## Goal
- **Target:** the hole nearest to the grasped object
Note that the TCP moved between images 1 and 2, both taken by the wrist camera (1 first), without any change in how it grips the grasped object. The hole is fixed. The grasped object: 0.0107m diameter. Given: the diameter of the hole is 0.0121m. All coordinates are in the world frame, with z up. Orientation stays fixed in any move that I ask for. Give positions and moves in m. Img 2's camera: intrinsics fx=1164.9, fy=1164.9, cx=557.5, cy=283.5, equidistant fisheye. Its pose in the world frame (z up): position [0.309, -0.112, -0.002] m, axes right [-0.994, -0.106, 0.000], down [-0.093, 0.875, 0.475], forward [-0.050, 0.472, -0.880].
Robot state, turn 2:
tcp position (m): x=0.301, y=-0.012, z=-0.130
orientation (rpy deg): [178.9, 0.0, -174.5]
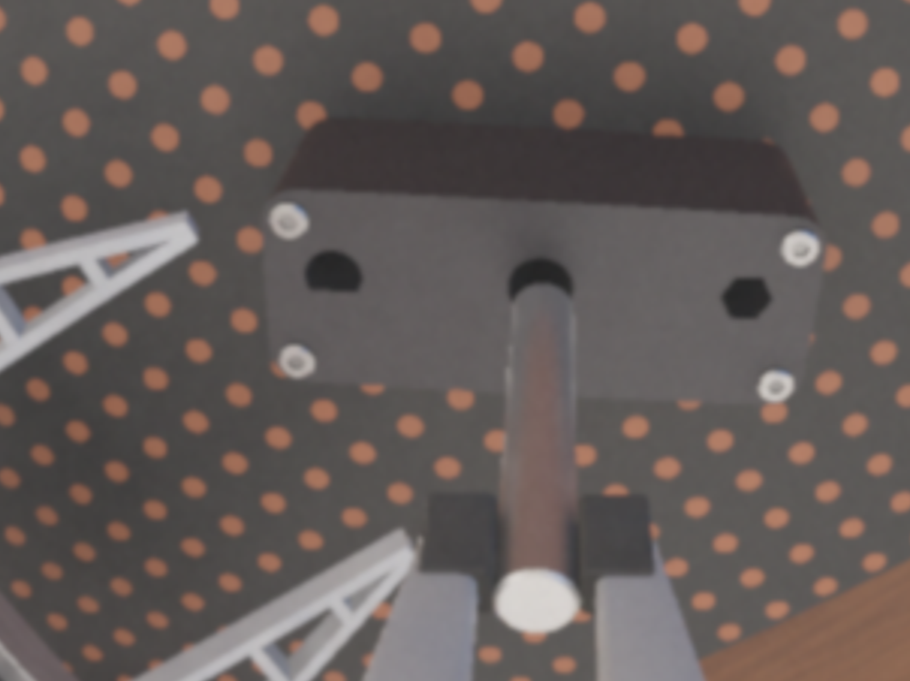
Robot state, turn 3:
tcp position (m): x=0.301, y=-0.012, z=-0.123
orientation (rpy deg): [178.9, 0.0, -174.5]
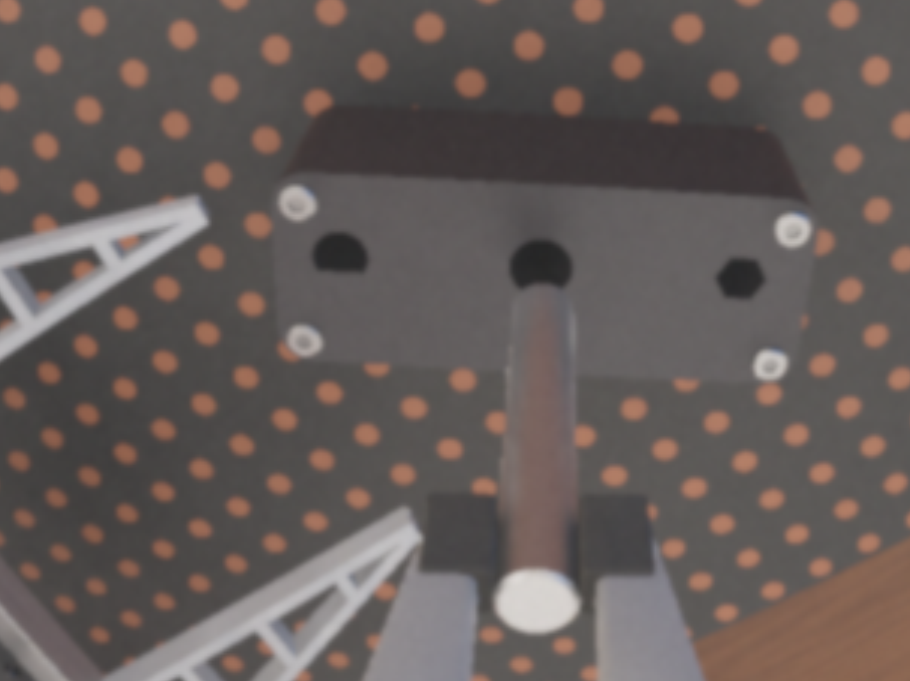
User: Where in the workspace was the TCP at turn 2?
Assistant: x=0.301, y=-0.012, z=-0.130
